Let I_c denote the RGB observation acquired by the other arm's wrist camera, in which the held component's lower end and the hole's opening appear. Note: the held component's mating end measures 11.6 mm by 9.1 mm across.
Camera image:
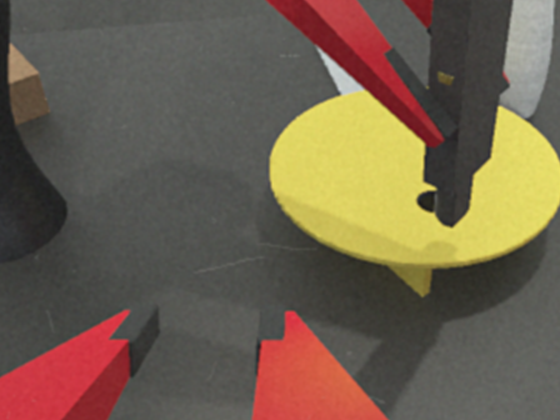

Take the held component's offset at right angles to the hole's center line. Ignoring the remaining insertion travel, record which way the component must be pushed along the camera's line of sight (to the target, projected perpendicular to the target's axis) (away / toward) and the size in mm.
Away, 19.2 mm
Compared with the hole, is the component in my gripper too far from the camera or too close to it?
It's too close to the camera.
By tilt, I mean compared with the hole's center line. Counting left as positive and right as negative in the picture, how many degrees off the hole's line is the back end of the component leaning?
2°
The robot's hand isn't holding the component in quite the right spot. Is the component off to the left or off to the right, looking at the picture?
It's off to the right.
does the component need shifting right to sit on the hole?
no
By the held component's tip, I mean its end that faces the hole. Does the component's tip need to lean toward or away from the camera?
It needs to lean toward the camera.
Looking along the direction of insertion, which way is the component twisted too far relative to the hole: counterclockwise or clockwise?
counterclockwise
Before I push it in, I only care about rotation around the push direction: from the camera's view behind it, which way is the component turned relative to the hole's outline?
Counterclockwise
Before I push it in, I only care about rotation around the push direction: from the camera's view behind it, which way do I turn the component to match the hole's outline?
Clockwise
